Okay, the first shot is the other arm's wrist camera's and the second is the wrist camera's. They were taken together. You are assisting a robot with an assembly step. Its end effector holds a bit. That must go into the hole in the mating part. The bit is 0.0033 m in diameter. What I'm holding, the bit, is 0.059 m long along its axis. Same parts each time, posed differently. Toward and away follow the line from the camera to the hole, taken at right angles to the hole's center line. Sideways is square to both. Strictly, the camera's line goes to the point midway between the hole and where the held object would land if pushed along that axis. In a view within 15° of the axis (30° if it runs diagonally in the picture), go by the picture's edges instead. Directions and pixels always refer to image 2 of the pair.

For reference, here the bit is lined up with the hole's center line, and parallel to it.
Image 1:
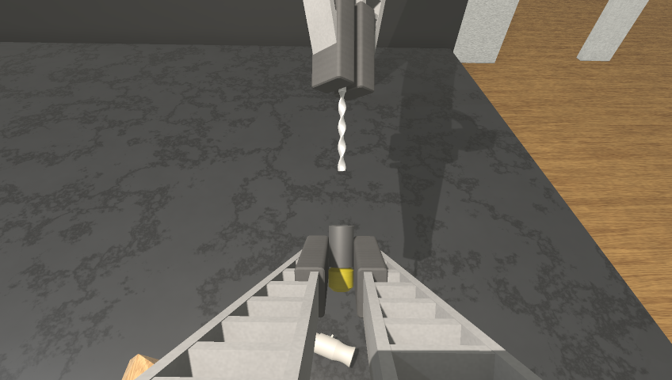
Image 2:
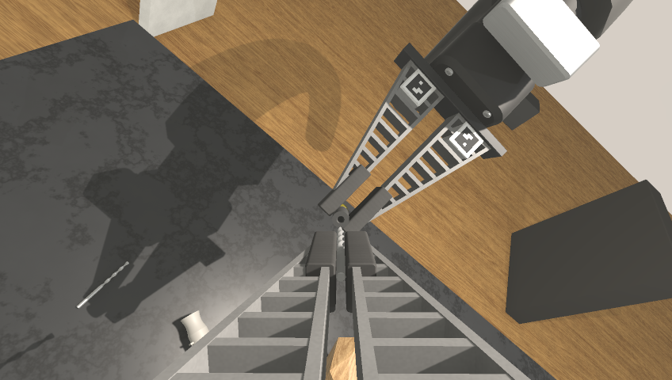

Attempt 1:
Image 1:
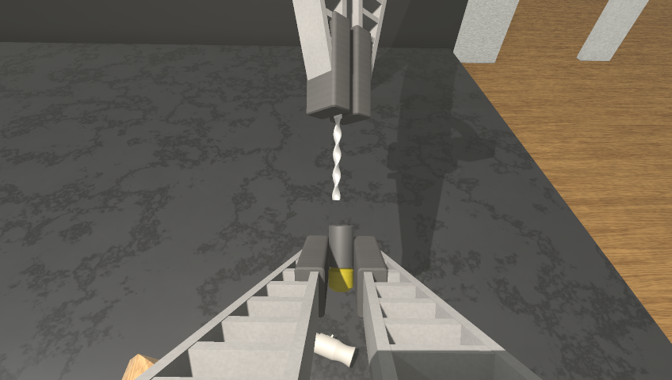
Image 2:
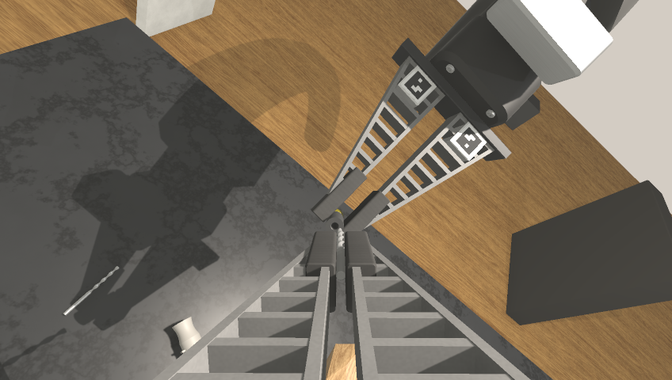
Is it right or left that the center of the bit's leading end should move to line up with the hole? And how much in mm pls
3.2 mm left

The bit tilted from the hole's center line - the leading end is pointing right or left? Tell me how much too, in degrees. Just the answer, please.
0.0°

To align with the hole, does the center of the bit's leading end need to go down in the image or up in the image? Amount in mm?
0.2 mm down
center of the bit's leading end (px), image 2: (340, 230)
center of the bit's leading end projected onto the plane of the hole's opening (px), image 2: (340, 225)

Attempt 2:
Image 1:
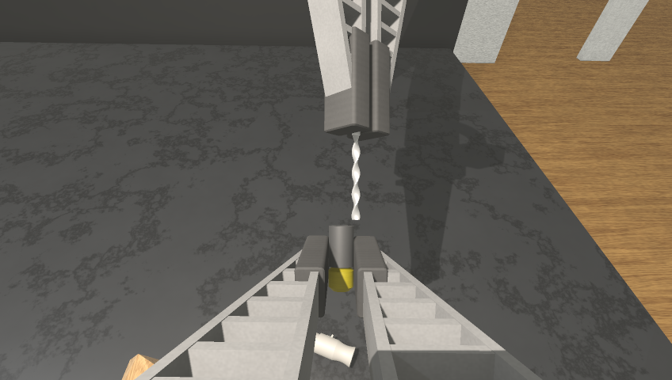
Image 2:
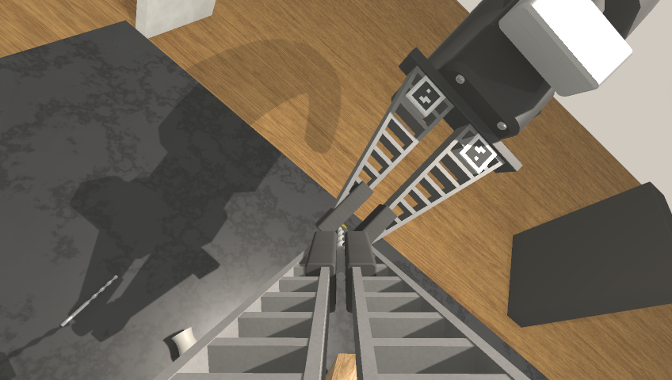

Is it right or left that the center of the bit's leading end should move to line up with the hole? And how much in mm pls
0.2 mm left

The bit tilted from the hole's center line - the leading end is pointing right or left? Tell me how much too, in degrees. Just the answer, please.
0.0°

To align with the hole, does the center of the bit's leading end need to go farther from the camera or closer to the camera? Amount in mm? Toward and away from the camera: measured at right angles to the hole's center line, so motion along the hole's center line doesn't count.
7.8 mm farther
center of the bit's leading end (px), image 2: (340, 229)
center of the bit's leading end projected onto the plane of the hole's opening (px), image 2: (340, 228)

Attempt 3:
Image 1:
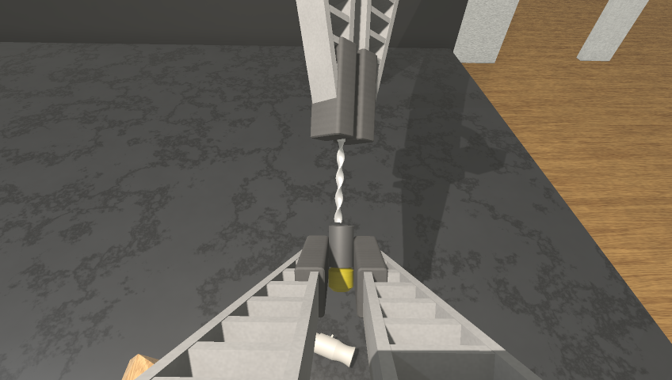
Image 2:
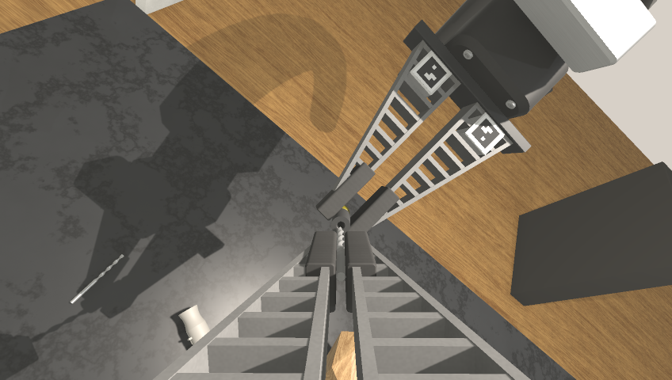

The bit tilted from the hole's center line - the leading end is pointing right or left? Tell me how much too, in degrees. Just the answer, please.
0.8° left

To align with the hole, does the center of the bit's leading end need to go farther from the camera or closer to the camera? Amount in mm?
1.9 mm closer
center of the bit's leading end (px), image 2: (340, 229)
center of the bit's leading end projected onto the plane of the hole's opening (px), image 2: (340, 229)

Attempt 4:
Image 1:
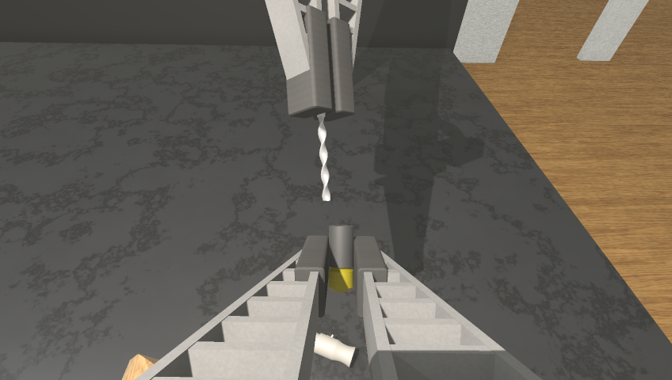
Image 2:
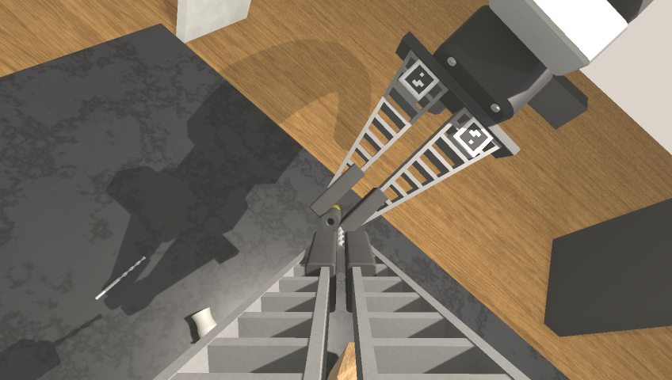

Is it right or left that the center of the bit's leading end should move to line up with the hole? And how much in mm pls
6.8 mm left

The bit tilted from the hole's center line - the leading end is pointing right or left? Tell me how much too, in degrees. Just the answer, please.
5.4° left
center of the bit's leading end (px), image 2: (340, 229)
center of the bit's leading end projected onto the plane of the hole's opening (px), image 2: (342, 225)
